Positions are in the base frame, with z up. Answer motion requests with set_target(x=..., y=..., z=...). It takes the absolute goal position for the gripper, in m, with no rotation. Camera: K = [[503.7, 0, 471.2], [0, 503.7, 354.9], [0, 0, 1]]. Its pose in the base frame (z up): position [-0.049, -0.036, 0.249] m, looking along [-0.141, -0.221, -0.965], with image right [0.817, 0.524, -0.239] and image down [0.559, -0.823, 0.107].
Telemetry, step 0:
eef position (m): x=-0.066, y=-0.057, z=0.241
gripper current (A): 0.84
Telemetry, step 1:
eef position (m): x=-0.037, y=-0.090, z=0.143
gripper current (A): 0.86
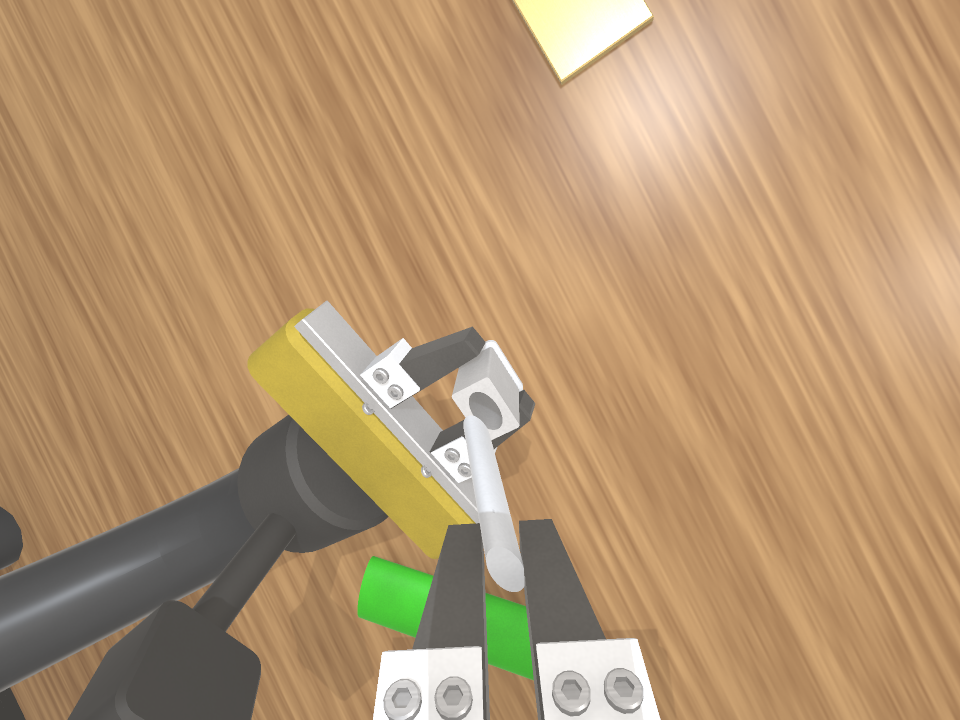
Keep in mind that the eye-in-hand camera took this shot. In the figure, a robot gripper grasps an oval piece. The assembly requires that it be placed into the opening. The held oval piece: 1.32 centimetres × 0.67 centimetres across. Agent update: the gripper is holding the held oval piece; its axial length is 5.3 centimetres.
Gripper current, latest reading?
0.86 A

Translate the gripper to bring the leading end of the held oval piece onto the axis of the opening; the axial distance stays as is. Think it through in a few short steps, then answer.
Now at x=-0.037, y=-0.090, z=0.143
Move by x=0.001, y=0.002, z=0.000
x: -0.037 + 0.001 = -0.036
y: -0.090 + 0.002 = -0.088
z: 0.143 + 0.000 = 0.143
Final answer: set_target(x=-0.036, y=-0.088, z=0.143)
